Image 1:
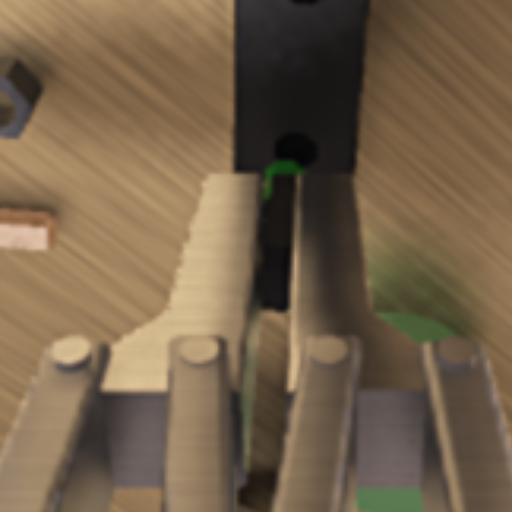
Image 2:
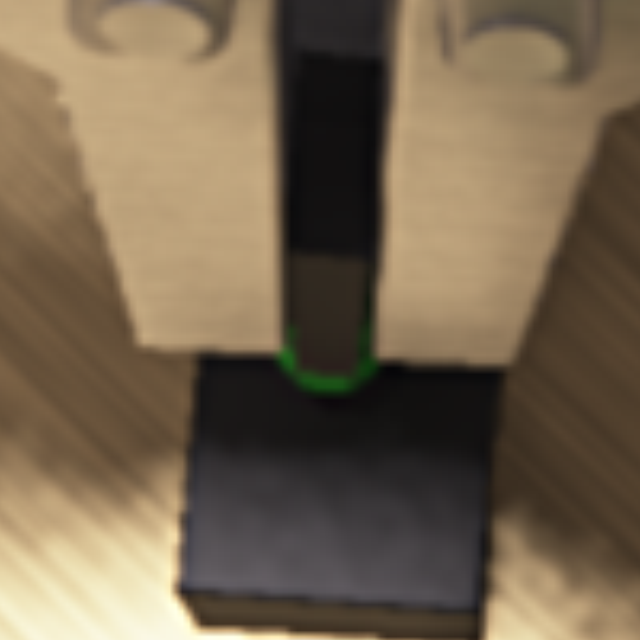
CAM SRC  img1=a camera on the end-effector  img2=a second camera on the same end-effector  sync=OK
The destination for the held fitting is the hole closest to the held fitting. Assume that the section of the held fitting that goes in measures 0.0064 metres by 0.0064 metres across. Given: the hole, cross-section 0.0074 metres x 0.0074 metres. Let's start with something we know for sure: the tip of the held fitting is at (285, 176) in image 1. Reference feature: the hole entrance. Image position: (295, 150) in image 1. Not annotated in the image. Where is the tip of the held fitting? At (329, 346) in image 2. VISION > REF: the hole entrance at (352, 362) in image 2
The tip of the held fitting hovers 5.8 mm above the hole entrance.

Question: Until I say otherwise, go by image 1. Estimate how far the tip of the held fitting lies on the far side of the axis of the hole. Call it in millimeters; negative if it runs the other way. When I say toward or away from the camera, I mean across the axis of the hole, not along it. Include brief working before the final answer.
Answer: Image 1: tip at (285, 176), hole at (295, 150)
Image 2: tip at (329, 346), hole at (352, 362)
Let g be the gap along the axis, d the offset away from image 1's camera, and s the offset to the right in image 1
s ≈ -0.8 mm
In image 1 it looks 4.5 mm out along the axis: 0.59 g + 0.8 d = 4.5
In image 2 it looks 1.3 mm out along the axis: 0.35 g - 0.86 d - 0.37 s = 1.3
Solving: g = 5.9 mm, d = 1.2 mm
Final answer: +1.2

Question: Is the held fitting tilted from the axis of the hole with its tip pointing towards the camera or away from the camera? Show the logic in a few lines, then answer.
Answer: If it were straight, the held fitting would be seen about 38° from end-on
It's seen about 34° from end-on
Its back end leans 38 - 34 = 4° towards the camera, so its tip points away from the camera
Final answer: away

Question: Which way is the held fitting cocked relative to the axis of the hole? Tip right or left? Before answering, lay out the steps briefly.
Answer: Tip at (285, 176)
20 mm back along its center line: (279, 252)
If it were straight, that would be at (267, 256)
The difference has a component of 10.9 px right
At about 6.69 px/mm, that's 10.9 / 6.69 = 1.6 mm
Its back end leans asin(1.6 / 20) = 5° that way, so its tip points left
Final answer: left
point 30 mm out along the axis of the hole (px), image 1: (270, 270)
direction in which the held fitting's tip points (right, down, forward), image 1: [0.00, -0.50, 0.87]
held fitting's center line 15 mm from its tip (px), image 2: (332, 245)
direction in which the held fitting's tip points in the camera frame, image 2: [-0.14, 0.20, 0.97]
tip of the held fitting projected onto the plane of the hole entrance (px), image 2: (336, 377)
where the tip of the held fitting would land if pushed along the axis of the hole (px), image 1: (289, 155)
